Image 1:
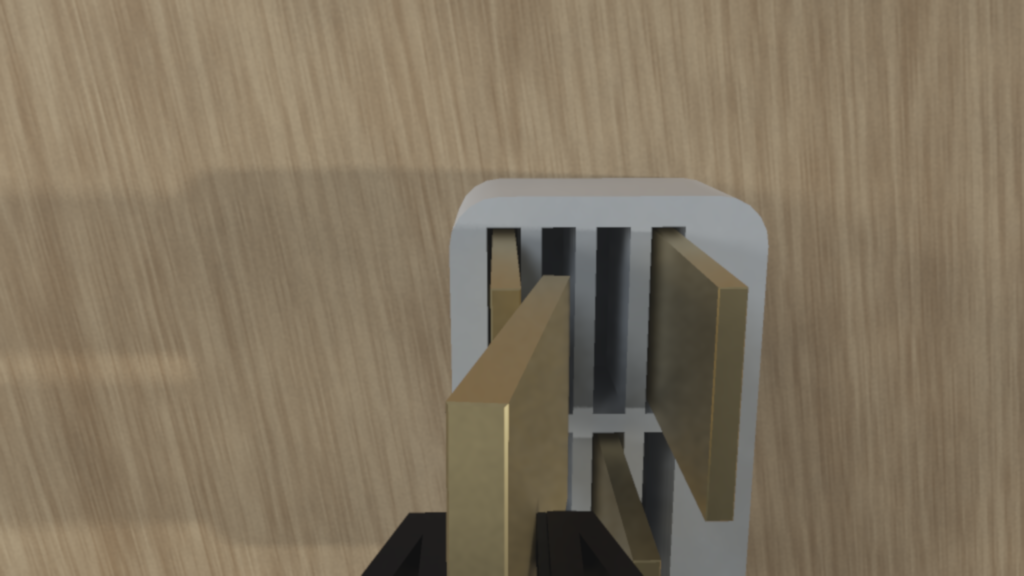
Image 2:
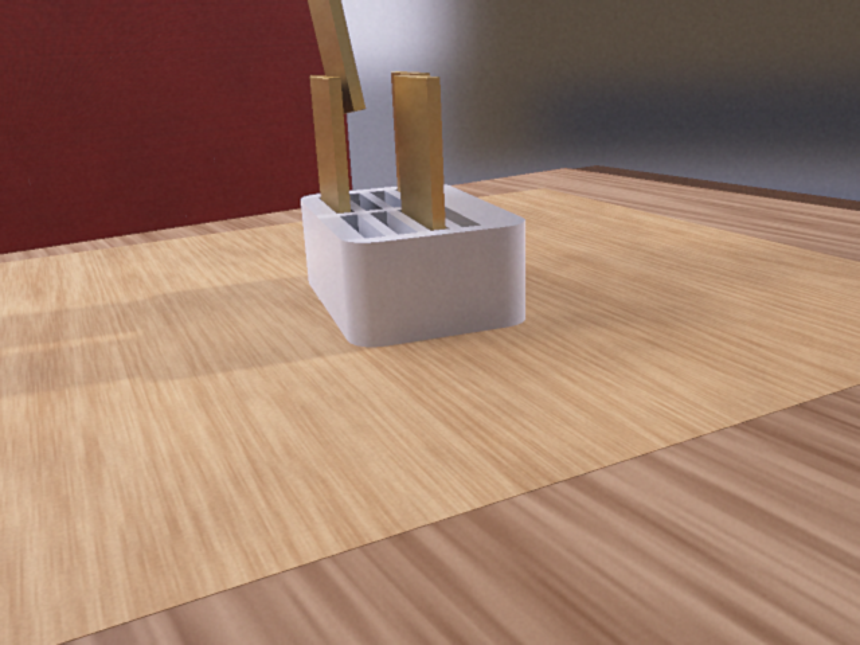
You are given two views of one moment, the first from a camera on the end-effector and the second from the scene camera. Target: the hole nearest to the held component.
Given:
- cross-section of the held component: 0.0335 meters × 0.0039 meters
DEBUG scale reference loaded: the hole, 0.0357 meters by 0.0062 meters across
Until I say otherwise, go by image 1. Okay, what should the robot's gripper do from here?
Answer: Swing the held component's back end 6 degrees to the right and 8 degrees away from the viewer, pivoting on its tip. Shift the held component 3 mm to the right. Then push it straight in.
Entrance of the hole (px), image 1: [557, 323]
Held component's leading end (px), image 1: [555, 387]
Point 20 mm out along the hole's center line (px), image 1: [566, 357]
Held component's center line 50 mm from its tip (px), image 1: [515, 523]
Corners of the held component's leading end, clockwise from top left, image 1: [543, 275], [570, 275], [567, 496], [541, 495]
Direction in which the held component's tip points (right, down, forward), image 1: [0.12, -0.13, 0.98]
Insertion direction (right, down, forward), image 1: [-0.02, -0.23, 0.97]
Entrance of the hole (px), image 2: [362, 201]
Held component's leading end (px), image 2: [349, 112]
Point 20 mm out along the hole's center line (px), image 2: [358, 144]
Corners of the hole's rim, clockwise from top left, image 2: [343, 194], [359, 192], [383, 209], [365, 210]
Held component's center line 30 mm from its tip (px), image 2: [328, 20]
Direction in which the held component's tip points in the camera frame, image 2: [0.21, 0.94, 0.27]
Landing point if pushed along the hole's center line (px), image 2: [356, 202]
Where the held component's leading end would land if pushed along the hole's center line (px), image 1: [544, 330]

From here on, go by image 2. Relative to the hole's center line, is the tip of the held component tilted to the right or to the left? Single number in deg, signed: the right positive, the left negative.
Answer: 9

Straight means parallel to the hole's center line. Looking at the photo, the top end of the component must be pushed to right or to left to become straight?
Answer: right

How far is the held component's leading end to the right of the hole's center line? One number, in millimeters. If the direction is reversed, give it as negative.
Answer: -2

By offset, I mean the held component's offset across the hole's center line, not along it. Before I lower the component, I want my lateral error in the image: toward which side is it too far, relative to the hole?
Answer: The left.
